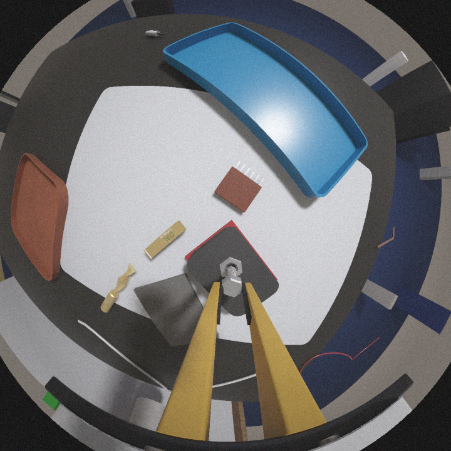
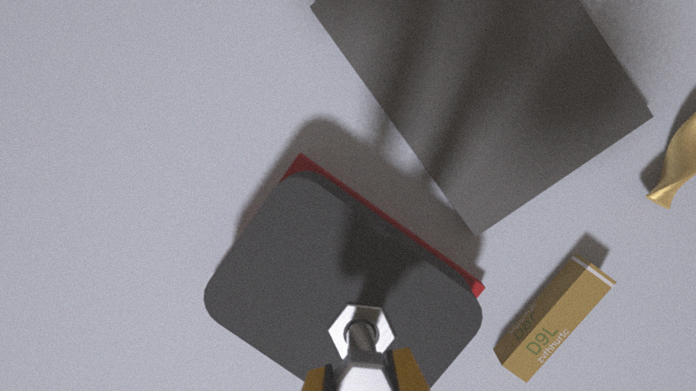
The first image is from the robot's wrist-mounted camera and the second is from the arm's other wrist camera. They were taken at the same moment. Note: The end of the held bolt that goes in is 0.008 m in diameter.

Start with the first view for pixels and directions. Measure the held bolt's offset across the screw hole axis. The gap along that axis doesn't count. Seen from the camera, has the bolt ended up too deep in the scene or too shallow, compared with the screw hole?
Too deep

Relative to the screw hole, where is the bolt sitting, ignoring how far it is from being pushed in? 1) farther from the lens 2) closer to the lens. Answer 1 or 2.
1

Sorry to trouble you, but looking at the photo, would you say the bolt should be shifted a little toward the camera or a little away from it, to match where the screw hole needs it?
toward

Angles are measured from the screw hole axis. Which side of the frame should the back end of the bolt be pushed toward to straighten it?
Right
